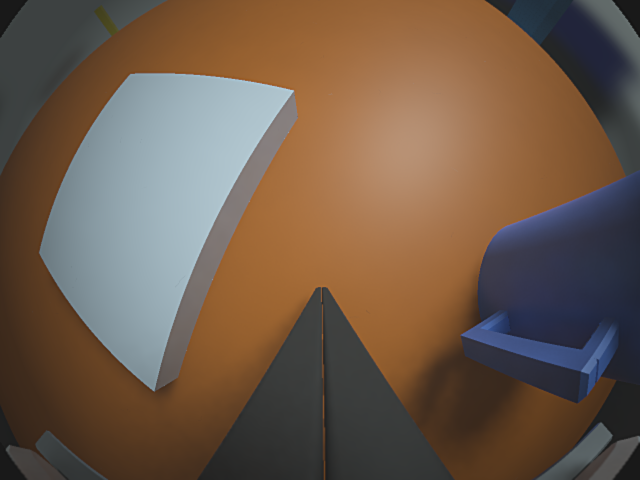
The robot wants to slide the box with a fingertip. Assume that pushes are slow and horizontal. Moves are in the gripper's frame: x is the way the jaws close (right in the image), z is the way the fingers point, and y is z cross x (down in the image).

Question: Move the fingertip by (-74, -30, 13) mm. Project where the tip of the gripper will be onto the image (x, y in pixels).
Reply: (185, 226)

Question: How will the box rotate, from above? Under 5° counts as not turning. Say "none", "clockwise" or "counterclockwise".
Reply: none

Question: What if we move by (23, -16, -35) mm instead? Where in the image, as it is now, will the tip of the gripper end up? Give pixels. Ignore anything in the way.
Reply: (394, 288)

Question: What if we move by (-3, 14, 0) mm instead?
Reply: (316, 315)

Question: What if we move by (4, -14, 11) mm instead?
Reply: (329, 255)

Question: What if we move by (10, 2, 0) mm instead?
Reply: (343, 293)
